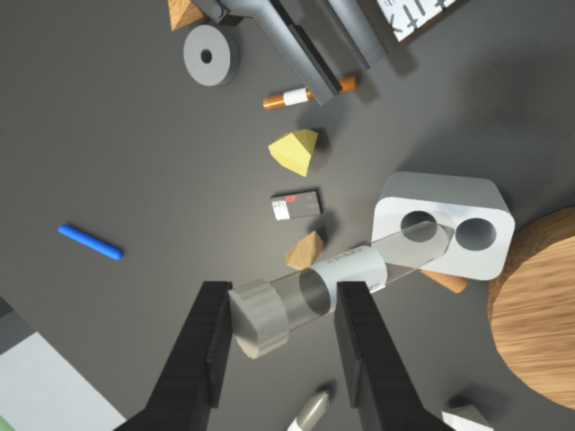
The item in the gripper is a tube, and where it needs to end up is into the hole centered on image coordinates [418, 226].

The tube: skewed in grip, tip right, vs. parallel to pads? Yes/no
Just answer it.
Yes

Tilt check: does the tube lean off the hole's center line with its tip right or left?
Right

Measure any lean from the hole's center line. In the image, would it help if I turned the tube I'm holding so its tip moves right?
No

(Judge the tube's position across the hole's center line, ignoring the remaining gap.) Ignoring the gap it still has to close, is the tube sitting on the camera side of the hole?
Yes

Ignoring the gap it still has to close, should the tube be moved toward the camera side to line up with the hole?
No

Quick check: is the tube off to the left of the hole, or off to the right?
It's off to the right.
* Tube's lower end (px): (450,230)
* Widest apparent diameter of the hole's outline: 37 px
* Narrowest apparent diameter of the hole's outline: 32 px
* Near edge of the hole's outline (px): (418,210)
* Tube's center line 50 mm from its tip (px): (379,262)
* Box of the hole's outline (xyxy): [400, 210, 437, 242]
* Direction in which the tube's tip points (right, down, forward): [0.82, -0.24, 0.51]
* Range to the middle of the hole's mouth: 19.0 cm
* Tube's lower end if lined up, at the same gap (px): (417,233)
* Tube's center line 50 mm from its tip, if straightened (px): (455,287)
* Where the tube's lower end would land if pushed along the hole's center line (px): (449,223)
